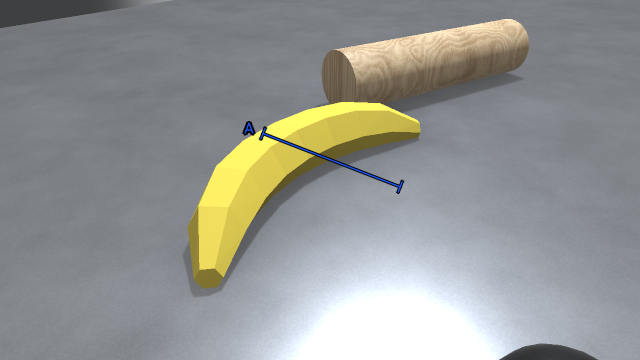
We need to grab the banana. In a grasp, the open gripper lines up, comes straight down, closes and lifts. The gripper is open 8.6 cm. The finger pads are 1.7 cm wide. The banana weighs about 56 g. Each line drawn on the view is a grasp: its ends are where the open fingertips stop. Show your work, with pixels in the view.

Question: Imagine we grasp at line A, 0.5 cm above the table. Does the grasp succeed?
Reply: Open fingertips: (263, 133) and (400, 186)
Way in: clear.
The fingers overlap it by 1.9 cm from their tips.
Width at the pads: 3.0 cm
Once gripped, the pads press on it about 5° from head-on.
Weight: about 56 g
Center of mass: (298, 156), 1.9 cm horizontally from the middle of where it's gripped
The pads can hold that.
Answer: Yes
